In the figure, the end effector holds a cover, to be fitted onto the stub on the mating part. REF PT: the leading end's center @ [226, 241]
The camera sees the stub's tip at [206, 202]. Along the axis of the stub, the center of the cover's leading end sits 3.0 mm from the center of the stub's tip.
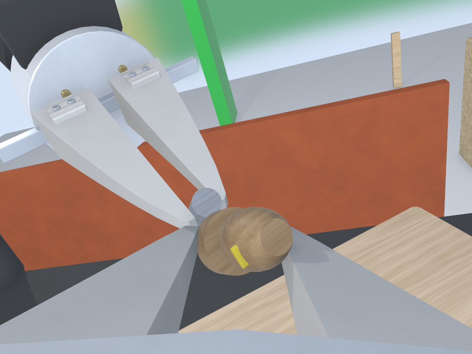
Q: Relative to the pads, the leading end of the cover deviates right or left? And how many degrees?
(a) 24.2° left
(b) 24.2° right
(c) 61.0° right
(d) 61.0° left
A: a
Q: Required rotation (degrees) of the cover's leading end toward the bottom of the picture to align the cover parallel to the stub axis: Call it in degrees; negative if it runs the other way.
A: 5.8
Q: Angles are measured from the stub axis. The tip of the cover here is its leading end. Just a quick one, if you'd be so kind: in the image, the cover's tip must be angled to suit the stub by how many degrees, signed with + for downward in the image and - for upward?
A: +5.8°
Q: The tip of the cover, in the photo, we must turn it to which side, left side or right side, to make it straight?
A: right
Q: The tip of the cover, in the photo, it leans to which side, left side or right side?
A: left
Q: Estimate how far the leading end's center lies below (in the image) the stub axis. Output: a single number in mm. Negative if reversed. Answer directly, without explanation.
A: 14.8
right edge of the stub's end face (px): [221, 203]
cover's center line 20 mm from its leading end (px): [250, 239]
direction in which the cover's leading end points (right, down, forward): [-0.40, 0.19, 0.89]
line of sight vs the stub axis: 16.2°
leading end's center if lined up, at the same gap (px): [207, 200]
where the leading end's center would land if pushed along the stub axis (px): [224, 242]
